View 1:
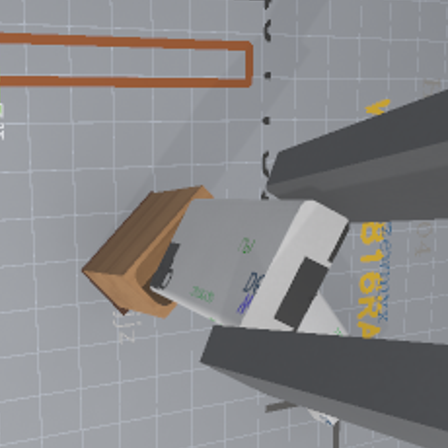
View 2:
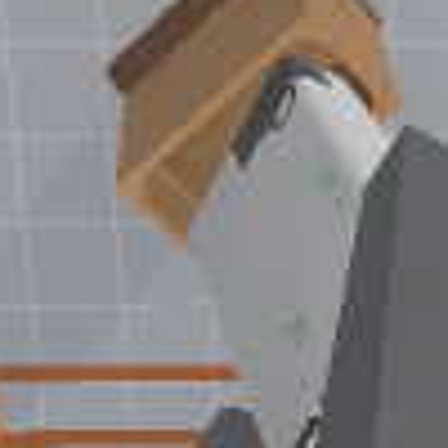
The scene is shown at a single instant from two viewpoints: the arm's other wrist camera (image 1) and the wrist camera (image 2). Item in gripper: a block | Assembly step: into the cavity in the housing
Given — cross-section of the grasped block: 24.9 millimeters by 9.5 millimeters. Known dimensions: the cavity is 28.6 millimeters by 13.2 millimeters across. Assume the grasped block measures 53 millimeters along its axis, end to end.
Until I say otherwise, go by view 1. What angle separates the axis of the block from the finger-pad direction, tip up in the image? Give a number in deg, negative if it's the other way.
12
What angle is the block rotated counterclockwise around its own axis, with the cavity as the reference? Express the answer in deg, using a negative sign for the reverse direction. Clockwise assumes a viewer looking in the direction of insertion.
18
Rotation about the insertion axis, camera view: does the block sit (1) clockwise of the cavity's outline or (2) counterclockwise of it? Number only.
2
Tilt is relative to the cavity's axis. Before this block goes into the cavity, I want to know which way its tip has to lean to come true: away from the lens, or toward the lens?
Toward the lens
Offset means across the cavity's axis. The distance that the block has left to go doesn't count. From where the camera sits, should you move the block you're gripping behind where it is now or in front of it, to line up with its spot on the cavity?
Behind
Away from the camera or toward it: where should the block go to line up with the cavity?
Away from it
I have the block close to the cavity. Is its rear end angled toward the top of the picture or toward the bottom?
Bottom
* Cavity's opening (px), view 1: [184, 251]
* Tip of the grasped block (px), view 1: [186, 250]
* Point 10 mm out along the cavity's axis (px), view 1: [204, 252]
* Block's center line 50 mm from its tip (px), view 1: [287, 274]
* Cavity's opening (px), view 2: [257, 147]
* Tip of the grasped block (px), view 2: [267, 162]
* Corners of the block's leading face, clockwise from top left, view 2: [281, 50], [354, 84], [255, 268], [182, 239]
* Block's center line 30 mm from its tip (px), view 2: [326, 272]
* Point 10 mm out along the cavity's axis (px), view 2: [260, 183]
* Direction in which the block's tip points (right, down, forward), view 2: [-0.27, -0.42, 0.87]
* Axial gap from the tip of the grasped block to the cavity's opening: 3.5 mm
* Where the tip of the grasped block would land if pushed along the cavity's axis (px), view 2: [266, 150]
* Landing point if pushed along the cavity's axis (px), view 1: [180, 250]
